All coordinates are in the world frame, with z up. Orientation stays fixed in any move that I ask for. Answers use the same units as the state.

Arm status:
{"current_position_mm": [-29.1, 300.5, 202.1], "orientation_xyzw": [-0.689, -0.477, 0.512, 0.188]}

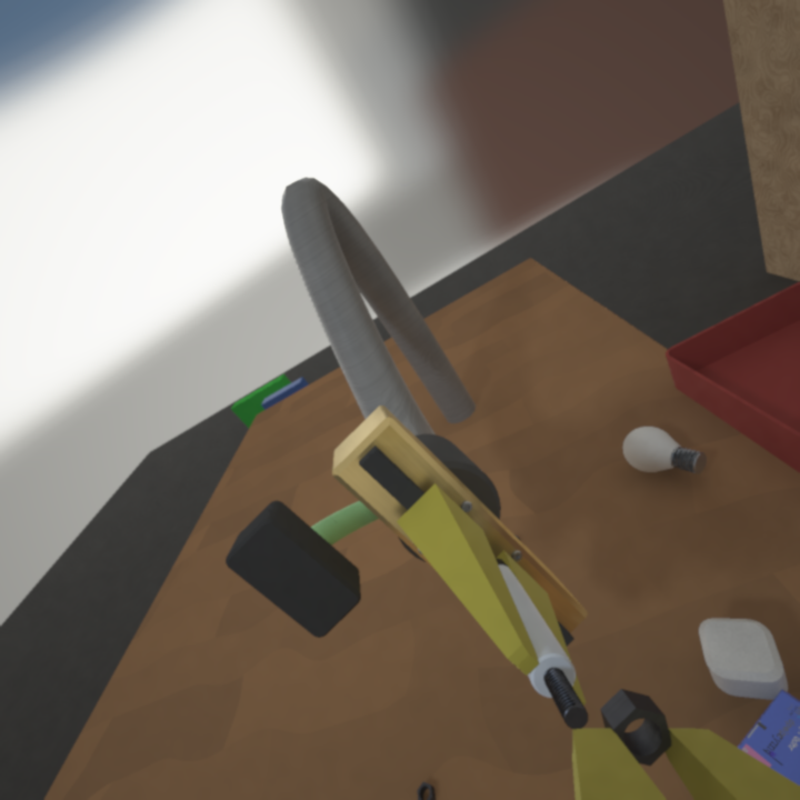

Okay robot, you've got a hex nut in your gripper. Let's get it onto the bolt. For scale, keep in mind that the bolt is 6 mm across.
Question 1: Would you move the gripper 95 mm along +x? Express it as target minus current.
[95.0, 0.0, 0.0]
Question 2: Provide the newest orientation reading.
[-0.689, -0.477, 0.512, 0.188]
